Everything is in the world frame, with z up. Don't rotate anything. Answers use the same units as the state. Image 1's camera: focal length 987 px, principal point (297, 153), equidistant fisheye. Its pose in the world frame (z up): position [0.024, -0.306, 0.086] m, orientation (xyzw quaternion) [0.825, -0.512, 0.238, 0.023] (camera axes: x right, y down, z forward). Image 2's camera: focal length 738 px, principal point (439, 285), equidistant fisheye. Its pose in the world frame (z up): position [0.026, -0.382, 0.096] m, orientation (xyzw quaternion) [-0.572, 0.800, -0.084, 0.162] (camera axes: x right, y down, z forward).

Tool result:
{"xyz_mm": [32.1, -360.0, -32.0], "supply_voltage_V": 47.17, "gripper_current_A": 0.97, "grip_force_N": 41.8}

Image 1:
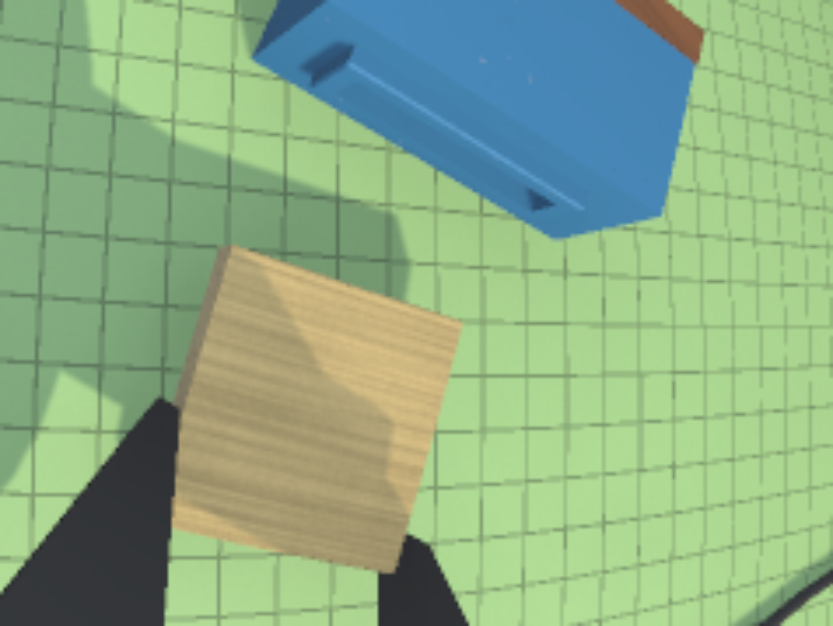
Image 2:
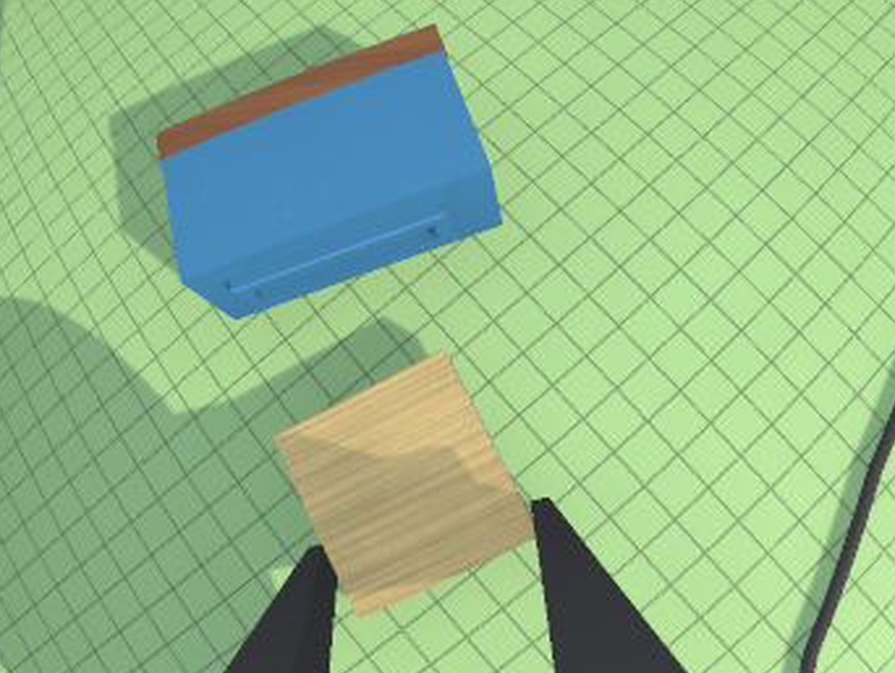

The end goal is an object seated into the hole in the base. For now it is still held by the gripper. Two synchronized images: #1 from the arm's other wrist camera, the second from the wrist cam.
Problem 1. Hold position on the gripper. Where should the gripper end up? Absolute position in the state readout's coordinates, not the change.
[32.1, -360.0, -32.0]
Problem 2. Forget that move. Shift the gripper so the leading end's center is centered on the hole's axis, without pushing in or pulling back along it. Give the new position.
[32.1, -364.8, -26.3]
